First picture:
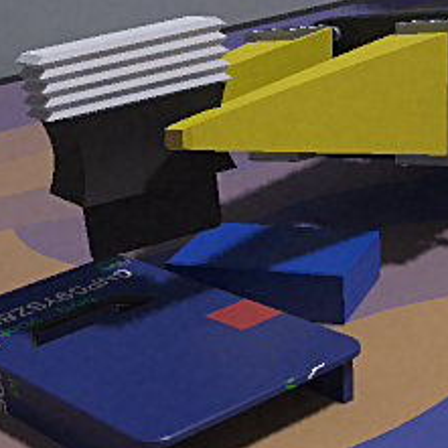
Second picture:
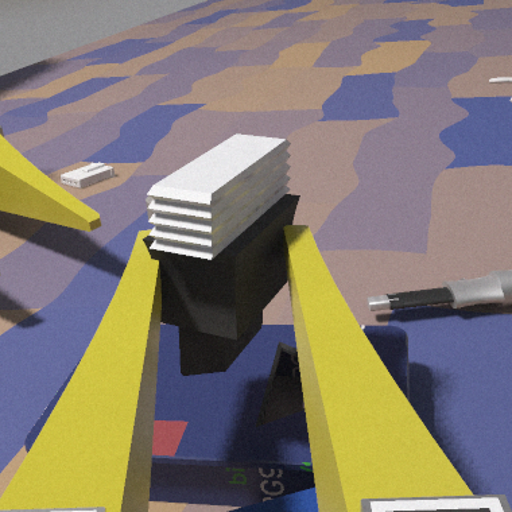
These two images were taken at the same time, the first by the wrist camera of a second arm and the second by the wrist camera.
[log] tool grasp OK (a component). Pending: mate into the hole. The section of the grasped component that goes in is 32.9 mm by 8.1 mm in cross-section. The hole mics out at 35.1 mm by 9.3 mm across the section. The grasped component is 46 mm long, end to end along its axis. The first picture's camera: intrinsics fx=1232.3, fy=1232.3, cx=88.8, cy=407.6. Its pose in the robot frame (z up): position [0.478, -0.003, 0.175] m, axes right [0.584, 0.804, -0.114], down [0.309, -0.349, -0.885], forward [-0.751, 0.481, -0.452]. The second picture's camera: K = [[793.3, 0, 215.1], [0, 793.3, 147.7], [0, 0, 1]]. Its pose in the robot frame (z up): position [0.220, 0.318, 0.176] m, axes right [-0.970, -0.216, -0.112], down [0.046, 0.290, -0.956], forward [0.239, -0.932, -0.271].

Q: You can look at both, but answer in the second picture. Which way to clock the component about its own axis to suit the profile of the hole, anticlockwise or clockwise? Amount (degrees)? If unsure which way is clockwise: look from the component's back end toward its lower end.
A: Anticlockwise, 13 degrees
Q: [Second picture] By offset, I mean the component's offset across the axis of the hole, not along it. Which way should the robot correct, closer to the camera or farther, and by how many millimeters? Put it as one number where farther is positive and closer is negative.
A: +10.0 mm
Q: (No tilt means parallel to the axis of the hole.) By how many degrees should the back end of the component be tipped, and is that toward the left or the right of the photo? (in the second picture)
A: 5°, toward the left.
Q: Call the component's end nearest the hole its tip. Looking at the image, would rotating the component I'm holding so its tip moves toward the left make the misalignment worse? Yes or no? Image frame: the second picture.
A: Yes
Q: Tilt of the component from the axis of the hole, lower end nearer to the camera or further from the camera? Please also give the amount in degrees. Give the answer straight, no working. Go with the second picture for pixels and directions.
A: Further, 1 degree
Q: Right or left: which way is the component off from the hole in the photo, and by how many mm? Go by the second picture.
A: Left, 13.8 mm
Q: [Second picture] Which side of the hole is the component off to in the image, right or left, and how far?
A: Left, 13.8 mm
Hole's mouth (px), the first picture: (86, 316)
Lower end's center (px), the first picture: (151, 240)
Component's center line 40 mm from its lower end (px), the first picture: (123, 62)
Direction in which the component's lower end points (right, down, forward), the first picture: [0.17, 0.91, 0.38]
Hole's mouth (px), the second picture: (289, 381)
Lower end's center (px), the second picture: (229, 345)
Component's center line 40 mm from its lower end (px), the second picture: (225, 185)
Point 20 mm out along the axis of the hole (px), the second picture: (282, 309)
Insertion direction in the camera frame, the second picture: [0.11, 0.96, 0.27]
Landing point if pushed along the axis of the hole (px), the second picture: (236, 409)
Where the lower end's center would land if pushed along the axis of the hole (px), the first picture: (157, 311)
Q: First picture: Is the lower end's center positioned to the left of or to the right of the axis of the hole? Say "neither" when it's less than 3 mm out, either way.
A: Right
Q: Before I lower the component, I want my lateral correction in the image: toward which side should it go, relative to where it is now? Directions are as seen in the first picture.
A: The left.
